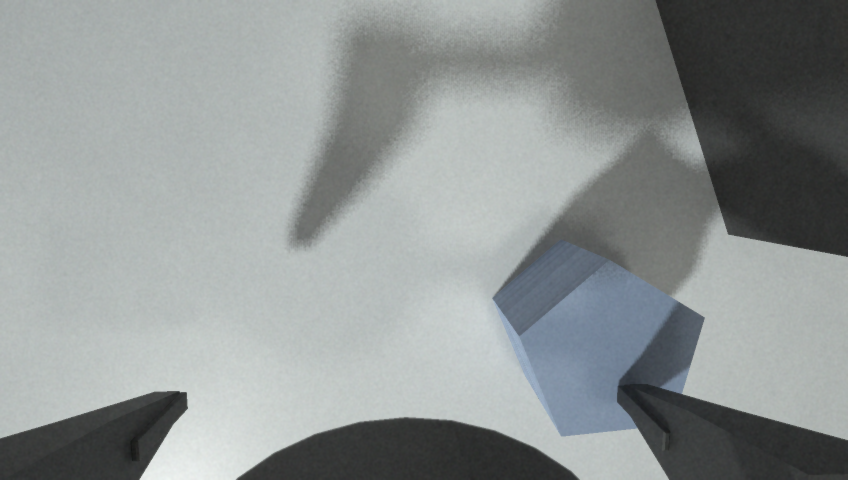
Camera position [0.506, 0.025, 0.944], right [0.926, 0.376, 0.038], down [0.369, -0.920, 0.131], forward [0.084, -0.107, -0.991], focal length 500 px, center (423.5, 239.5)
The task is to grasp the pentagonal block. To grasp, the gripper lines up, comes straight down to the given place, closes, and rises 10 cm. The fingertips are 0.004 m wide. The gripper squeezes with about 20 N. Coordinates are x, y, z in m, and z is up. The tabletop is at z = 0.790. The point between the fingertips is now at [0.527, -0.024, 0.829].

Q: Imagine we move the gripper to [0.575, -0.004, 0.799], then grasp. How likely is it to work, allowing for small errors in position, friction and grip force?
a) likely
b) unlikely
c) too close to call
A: a
